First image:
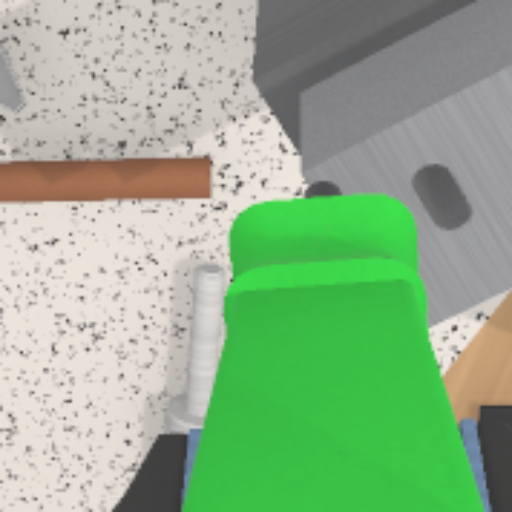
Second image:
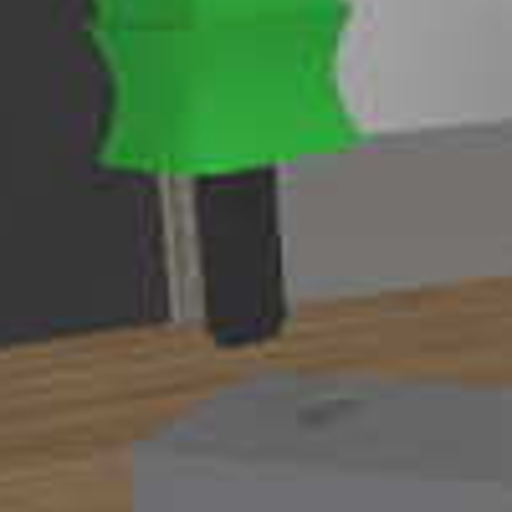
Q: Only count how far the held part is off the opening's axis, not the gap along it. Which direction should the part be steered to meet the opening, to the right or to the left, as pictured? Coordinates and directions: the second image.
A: It should be steered to the right.
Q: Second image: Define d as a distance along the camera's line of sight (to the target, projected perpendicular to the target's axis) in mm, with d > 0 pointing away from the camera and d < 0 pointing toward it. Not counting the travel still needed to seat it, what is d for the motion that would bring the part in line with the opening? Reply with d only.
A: -11.9
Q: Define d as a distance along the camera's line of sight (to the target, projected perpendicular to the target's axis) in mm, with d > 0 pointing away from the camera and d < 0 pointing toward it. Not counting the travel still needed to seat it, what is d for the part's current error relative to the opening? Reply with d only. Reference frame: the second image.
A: 11.9
